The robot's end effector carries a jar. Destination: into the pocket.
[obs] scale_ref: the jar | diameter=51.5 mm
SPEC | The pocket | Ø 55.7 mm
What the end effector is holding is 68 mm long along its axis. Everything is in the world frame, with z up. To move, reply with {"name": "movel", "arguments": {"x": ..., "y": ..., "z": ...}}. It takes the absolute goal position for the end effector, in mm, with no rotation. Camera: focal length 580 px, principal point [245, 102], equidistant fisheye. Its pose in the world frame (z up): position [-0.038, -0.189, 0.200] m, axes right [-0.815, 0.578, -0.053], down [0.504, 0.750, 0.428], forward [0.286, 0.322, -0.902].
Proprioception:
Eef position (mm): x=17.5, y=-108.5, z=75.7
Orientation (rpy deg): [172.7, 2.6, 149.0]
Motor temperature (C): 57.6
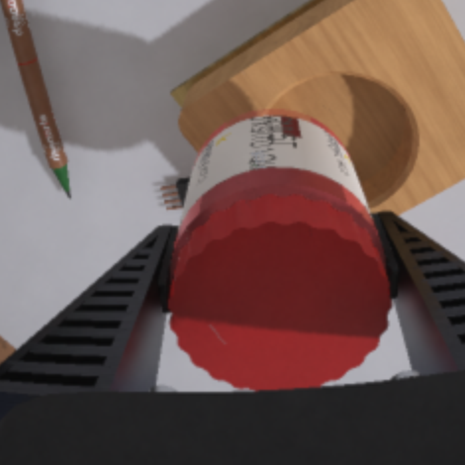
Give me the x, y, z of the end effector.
x=17.5, y=-108.5, z=75.7
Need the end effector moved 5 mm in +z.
{"name": "movel", "arguments": {"x": 17.5, "y": -108.5, "z": 80.7}}
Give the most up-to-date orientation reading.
[172.7, 2.6, 149.0]
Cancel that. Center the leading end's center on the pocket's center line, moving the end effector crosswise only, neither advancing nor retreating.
{"name": "movel", "arguments": {"x": -0.9, "y": -95.7, "z": 75.7}}
